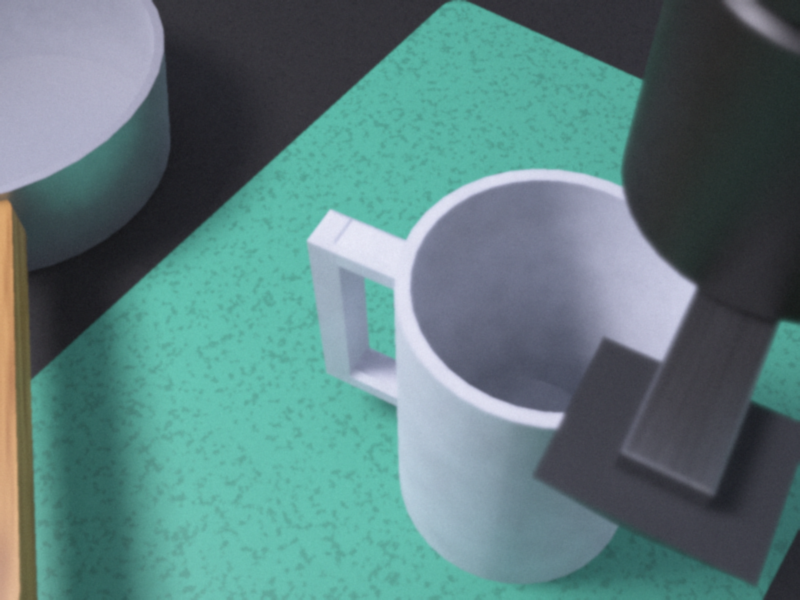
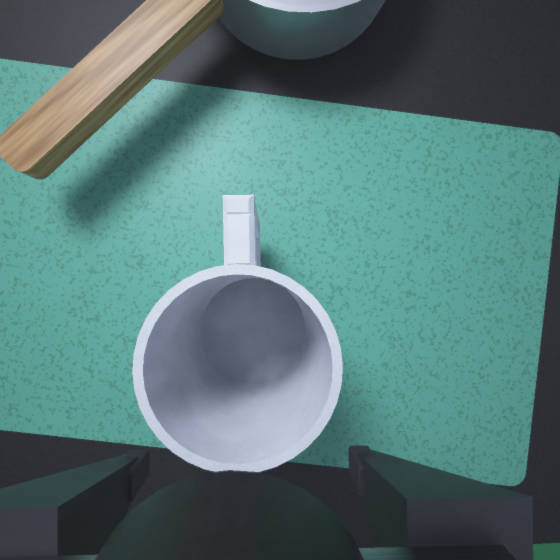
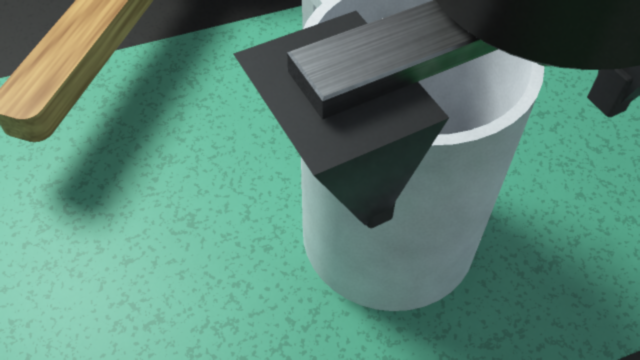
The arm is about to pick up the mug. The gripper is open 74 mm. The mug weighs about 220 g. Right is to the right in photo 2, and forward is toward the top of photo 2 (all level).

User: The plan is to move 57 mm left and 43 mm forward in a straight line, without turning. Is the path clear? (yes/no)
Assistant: no
